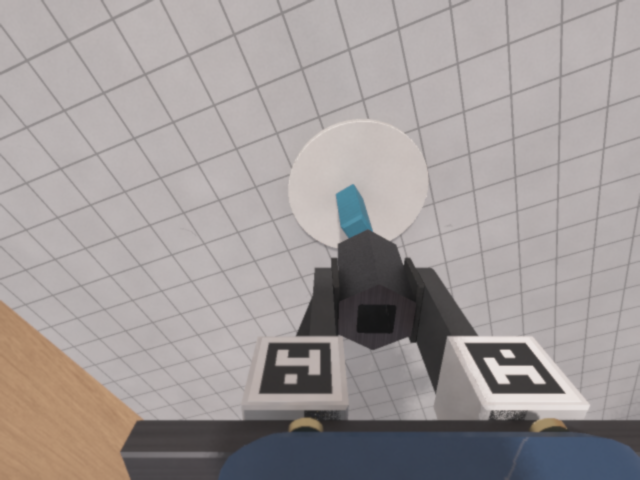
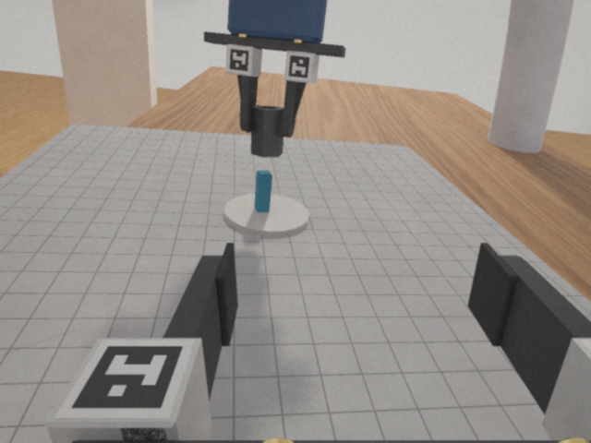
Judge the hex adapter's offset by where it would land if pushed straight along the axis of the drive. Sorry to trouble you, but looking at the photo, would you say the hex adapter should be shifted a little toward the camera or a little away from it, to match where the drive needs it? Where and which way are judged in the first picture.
toward

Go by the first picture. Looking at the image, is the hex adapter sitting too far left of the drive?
No

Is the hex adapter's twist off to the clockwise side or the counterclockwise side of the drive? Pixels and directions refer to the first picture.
clockwise

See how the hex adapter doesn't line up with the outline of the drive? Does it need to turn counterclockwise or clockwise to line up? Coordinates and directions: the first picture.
counterclockwise

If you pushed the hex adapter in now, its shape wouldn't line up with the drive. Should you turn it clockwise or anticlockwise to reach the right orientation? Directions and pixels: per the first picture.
Turn it anticlockwise.

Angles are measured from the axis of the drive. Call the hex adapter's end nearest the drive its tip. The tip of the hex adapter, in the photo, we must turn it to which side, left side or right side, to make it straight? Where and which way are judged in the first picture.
left

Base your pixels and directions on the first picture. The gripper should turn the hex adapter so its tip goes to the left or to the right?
So the tip goes to the left.

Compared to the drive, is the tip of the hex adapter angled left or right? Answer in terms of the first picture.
Right.

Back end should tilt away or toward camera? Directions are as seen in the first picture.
away

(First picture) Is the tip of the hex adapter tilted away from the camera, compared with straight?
Yes
